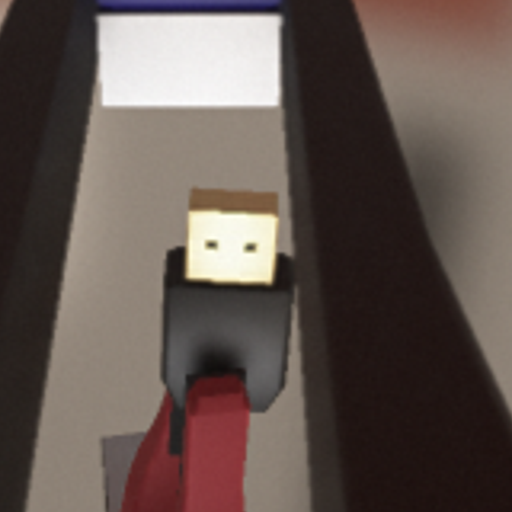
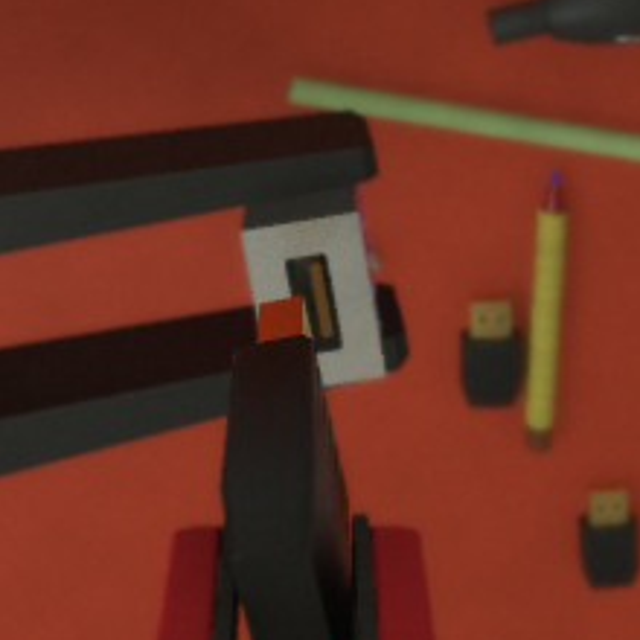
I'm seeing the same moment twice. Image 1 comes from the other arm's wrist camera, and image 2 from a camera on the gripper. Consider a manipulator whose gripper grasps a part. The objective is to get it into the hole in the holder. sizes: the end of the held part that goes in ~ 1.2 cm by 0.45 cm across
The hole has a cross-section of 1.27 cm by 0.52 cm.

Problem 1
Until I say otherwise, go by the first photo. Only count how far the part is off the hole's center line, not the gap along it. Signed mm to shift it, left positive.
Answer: 5 mm

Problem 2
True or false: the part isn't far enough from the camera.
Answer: True

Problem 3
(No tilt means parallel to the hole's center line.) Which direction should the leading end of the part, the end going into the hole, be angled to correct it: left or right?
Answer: left

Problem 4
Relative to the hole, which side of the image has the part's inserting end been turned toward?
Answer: Right

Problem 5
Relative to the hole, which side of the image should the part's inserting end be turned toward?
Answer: Left
